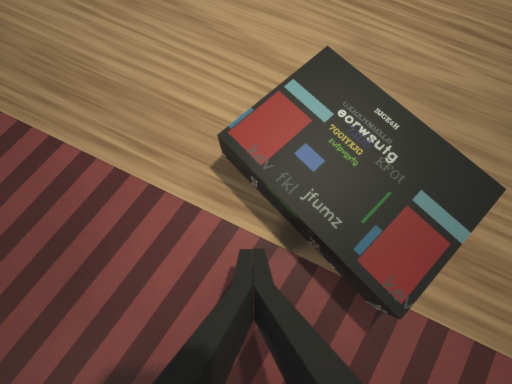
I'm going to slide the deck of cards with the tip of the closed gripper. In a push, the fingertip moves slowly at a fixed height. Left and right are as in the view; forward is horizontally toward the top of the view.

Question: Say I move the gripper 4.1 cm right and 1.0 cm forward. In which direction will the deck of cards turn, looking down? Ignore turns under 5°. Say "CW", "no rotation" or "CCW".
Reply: CCW

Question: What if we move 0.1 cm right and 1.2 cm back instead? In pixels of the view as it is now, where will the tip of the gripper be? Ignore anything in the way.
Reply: (253, 297)
